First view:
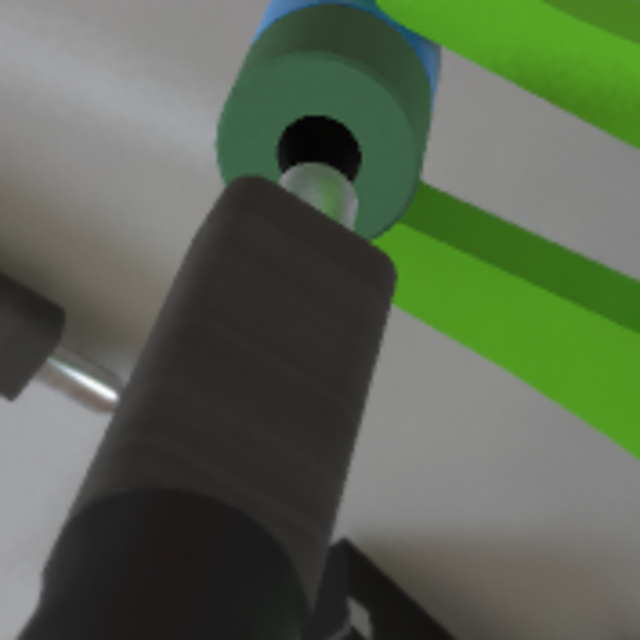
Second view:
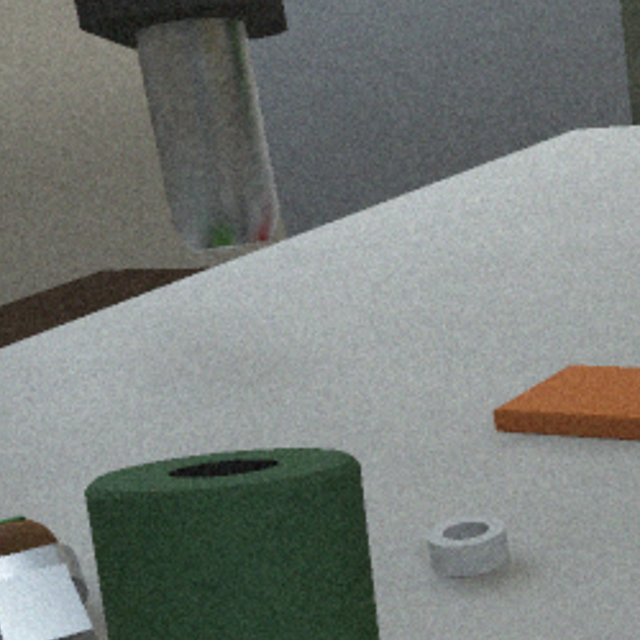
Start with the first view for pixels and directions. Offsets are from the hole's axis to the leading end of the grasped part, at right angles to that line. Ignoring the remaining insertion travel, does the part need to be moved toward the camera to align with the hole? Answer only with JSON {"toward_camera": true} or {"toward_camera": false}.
{"toward_camera": false}

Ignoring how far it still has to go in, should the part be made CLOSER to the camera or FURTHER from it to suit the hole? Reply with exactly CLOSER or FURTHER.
FURTHER

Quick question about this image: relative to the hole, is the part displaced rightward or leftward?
It's displaced rightward.

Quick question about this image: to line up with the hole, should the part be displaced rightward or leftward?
It should be displaced leftward.

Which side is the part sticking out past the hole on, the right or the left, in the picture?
right

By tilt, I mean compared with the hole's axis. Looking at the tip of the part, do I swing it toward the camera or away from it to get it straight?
Away

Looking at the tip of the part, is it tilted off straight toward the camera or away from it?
Toward

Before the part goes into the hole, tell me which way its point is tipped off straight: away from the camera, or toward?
Toward
